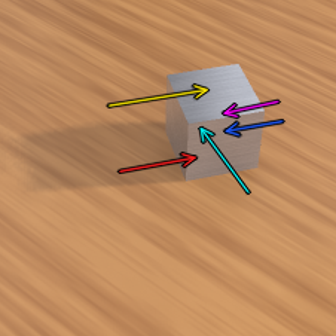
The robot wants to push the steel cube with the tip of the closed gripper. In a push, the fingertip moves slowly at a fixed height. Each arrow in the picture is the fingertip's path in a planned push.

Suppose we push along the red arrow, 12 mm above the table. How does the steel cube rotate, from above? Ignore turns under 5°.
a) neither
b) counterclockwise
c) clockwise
b
